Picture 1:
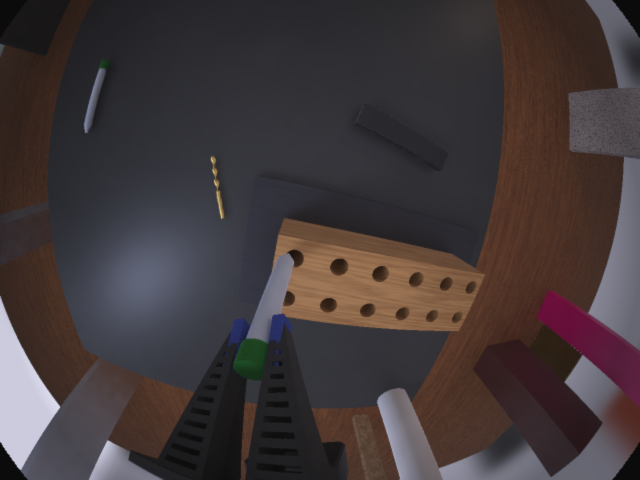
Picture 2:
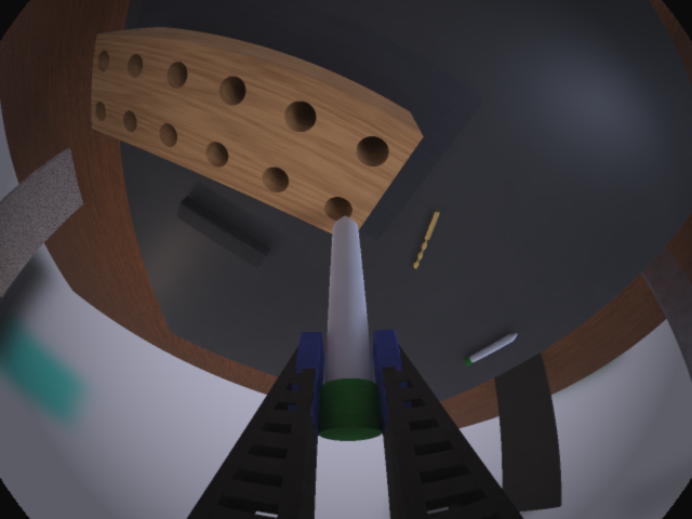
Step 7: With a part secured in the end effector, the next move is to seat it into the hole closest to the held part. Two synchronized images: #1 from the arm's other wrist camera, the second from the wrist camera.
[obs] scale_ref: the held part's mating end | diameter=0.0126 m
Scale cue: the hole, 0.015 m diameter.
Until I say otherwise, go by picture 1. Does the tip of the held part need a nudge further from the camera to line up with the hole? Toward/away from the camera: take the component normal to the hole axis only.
yes

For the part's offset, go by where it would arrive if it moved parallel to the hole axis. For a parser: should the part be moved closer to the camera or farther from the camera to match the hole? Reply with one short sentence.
It should be moved farther from the camera.

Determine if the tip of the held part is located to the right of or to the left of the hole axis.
left

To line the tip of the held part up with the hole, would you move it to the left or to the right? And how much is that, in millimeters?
5.2 mm right

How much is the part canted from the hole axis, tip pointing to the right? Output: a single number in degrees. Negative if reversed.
+6

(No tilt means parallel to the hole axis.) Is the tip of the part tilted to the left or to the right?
The tip is tilted to the right.

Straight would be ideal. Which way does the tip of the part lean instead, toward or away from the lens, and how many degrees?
Toward the lens, 9°
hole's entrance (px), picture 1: (294, 258)
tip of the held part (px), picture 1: (287, 255)
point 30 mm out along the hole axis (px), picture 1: (293, 274)
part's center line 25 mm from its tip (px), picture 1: (281, 272)
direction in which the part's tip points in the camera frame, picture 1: [0.04, -0.41, 0.91]
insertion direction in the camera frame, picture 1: [-0.08, -0.28, 0.96]
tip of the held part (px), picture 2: (345, 218)
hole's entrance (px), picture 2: (338, 209)
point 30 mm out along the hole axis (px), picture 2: (327, 245)
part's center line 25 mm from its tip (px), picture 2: (345, 244)
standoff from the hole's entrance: 1.3 mm
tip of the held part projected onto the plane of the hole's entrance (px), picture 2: (345, 217)
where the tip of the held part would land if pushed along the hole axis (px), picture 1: (287, 254)

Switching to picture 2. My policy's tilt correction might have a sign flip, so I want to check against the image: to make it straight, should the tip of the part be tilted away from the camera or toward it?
The tip should be tilted toward the camera.
